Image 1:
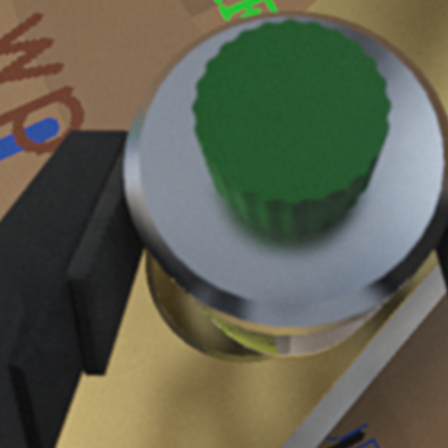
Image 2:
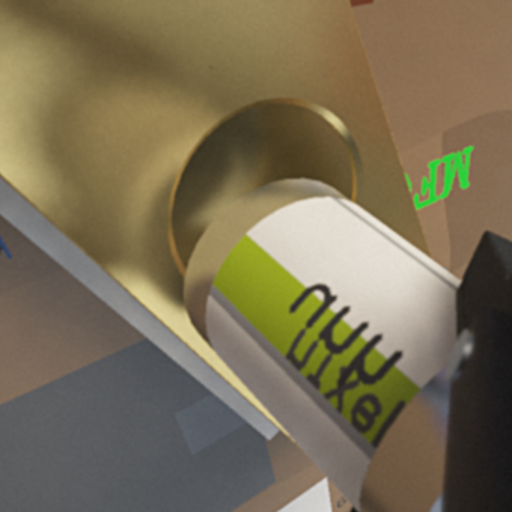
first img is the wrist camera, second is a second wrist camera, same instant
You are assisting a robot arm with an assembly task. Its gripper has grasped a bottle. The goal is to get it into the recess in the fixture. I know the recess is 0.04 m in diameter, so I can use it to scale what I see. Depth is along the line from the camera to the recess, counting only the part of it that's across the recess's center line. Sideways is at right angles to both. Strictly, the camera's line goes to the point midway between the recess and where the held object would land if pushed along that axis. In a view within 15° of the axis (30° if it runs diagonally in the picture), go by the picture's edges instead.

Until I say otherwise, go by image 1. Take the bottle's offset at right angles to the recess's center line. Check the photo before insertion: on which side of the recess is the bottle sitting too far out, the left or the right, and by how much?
The right, 8.7 mm
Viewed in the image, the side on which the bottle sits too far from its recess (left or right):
Right
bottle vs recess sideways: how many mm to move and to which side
8.7 mm, left
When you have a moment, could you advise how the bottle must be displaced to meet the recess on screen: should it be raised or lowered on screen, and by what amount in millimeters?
Raised, 1.9 mm
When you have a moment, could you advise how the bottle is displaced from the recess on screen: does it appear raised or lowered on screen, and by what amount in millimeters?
Lowered, 1.9 mm
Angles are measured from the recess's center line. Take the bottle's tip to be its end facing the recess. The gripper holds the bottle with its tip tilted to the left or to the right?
The tip is tilted to the left.
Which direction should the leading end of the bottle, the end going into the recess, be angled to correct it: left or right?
right
